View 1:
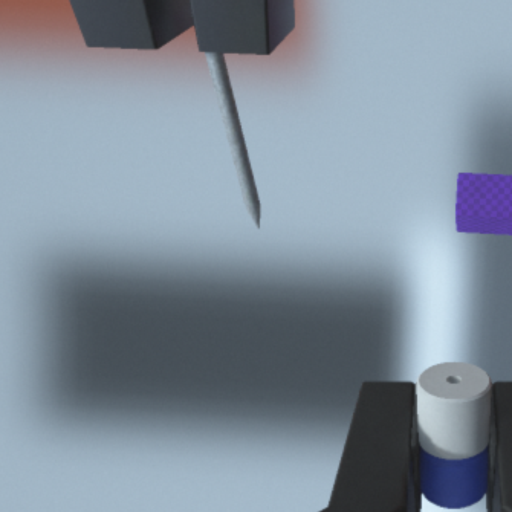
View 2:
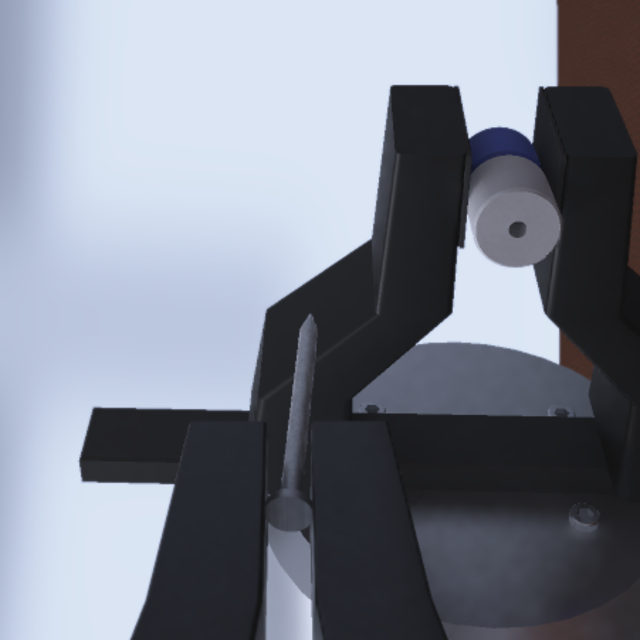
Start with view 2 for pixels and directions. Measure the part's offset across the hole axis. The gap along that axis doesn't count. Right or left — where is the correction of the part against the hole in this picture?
Right
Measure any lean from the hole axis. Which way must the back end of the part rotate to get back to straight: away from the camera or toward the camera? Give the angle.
Toward the camera, 5.3°
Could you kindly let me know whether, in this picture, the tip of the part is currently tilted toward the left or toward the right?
The tip is tilted toward the right.
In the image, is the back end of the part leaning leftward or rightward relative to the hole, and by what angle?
Leftward, 3.4°
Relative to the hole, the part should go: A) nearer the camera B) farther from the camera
B
